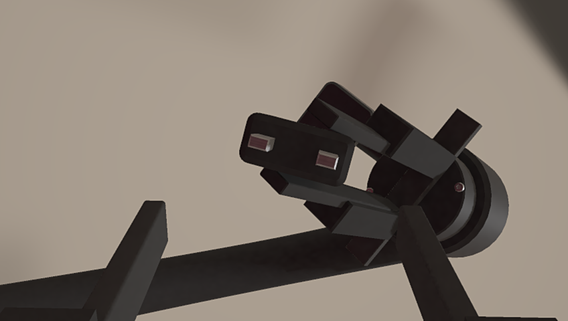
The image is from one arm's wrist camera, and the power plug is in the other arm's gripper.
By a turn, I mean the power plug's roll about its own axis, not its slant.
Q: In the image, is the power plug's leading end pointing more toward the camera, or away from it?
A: toward
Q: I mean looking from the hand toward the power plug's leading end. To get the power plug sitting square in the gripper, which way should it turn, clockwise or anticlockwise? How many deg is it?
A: 21.8 degrees anticlockwise
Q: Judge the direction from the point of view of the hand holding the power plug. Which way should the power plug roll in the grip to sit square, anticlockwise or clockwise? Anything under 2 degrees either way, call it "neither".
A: anticlockwise
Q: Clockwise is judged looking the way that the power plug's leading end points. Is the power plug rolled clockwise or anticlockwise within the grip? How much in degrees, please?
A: 21.8 degrees clockwise
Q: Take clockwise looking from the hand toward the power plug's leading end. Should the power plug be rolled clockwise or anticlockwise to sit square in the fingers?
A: anticlockwise
